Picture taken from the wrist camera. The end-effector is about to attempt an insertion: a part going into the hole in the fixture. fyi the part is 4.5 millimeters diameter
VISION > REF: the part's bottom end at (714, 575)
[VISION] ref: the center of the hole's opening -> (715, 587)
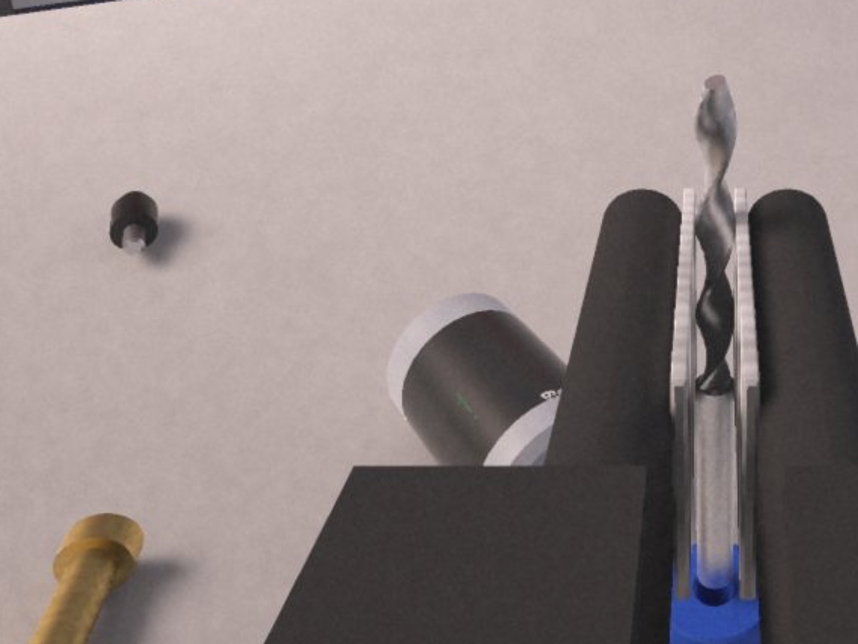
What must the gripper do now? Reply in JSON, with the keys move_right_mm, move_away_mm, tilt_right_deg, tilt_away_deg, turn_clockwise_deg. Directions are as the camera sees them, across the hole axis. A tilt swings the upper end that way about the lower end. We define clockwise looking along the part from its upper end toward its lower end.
{"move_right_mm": 0.0, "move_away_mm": -0.1, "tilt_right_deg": 0, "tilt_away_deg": 0, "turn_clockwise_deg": 0}
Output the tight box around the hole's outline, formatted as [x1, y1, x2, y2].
[696, 571, 733, 603]
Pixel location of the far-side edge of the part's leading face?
(715, 563)
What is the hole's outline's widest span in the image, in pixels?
38 px
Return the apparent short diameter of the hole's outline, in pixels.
32 px
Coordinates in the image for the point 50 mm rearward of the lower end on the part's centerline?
(714, 215)
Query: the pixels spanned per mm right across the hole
8.1
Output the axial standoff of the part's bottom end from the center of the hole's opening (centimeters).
0.17 cm
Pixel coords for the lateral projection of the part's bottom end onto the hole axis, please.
(715, 576)
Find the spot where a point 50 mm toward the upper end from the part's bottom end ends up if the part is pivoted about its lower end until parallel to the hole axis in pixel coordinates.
(717, 214)
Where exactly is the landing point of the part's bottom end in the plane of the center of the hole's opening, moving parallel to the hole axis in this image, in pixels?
(714, 586)
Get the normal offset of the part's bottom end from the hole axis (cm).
0.01 cm
